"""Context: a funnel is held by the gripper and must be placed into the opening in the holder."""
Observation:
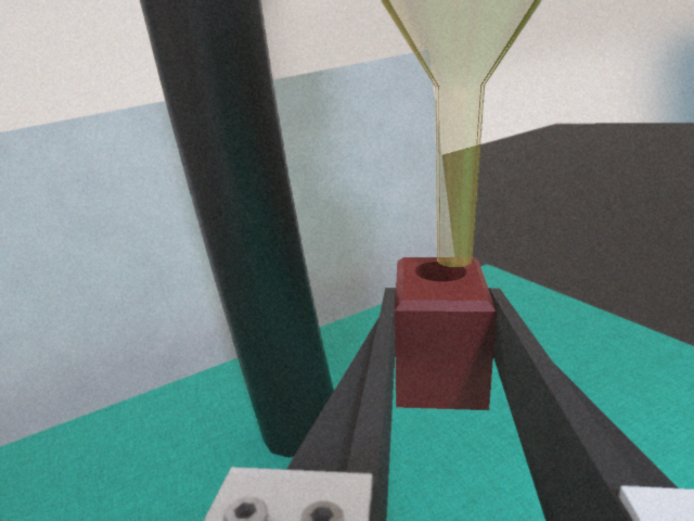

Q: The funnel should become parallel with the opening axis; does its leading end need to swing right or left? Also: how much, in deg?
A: 0°
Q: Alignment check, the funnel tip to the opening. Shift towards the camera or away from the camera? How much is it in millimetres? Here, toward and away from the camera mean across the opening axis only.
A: away, 8 mm
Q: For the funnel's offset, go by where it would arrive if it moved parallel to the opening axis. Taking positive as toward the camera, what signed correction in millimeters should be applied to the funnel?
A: -8 mm
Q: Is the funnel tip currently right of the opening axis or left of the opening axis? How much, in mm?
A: right, 4 mm
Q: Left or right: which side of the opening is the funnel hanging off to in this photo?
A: right
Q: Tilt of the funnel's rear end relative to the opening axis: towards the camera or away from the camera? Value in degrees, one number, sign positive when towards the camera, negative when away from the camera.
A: 0
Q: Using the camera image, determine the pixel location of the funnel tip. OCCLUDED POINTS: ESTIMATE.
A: (454, 260)
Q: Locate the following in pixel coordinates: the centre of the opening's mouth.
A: (440, 271)
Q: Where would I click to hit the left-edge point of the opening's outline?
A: (414, 270)
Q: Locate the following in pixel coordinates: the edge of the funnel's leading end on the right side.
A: (471, 260)
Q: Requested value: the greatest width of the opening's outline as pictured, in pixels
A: 52 px
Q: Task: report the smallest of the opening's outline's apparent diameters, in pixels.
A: 20 px
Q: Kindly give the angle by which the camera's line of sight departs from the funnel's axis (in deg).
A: 68°
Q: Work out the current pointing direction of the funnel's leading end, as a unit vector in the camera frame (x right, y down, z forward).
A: [0.05, 0.92, 0.38]
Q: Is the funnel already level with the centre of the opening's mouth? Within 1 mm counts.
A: no
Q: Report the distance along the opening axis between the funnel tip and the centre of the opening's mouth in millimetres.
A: 7 mm
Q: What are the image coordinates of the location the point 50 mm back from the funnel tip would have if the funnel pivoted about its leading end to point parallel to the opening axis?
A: (461, 67)
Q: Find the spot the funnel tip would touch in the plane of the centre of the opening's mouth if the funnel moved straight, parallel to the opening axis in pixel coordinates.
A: (453, 283)
